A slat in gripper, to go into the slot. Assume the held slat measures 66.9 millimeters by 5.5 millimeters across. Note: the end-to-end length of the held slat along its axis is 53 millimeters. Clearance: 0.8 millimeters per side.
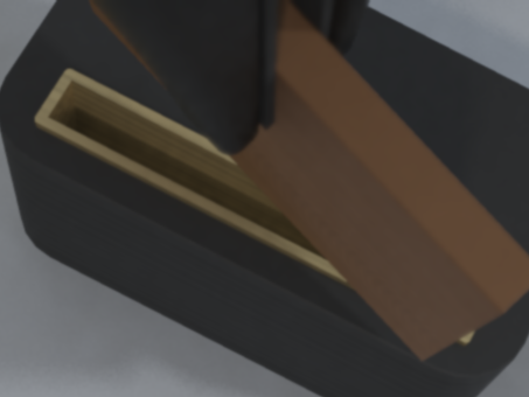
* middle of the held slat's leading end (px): (272, 173)
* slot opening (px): (266, 204)
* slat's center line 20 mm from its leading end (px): (272, 132)
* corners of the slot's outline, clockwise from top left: (71, 80), (482, 290), (462, 330), (47, 117)
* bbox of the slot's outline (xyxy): [47, 80, 482, 330]
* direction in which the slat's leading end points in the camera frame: [-0.01, 0.00, 1.00]
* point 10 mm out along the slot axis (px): (273, 171)
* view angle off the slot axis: 27°
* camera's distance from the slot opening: 16.7 cm
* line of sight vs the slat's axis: 14°
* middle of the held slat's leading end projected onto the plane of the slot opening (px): (265, 203)
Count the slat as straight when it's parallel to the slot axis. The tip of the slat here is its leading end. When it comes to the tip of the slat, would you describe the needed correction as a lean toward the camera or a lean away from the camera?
Toward
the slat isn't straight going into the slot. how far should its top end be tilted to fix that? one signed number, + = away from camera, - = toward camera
+15°
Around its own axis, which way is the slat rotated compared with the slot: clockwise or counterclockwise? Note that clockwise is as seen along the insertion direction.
clockwise
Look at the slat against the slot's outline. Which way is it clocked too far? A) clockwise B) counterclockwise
A
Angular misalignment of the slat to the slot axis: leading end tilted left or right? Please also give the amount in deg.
right, 3°
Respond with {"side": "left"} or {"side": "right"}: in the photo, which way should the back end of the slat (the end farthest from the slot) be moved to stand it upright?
{"side": "right"}
